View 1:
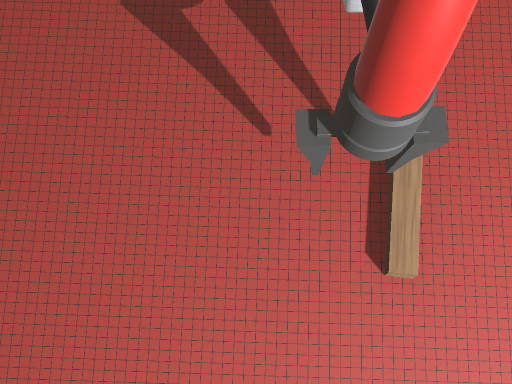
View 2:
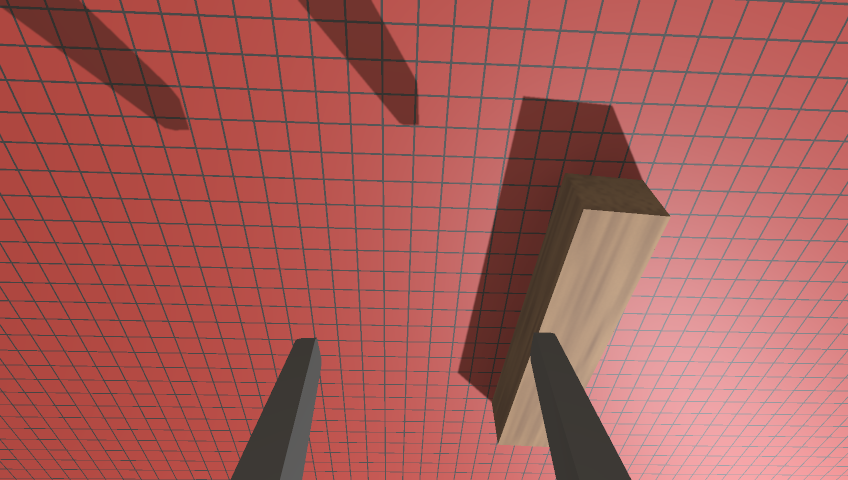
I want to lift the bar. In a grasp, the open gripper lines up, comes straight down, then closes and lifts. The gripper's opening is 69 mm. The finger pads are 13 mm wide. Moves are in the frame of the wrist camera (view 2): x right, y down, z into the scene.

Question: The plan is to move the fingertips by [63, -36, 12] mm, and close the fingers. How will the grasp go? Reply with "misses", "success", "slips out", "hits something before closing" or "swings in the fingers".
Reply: success

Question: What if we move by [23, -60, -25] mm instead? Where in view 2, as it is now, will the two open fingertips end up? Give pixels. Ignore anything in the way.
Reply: [383, 147] and [637, 142]

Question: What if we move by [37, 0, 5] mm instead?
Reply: [434, 345] and [640, 340]

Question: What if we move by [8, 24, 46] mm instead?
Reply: [361, 380] and [525, 376]

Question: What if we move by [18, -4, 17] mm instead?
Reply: [379, 328] and [571, 323]
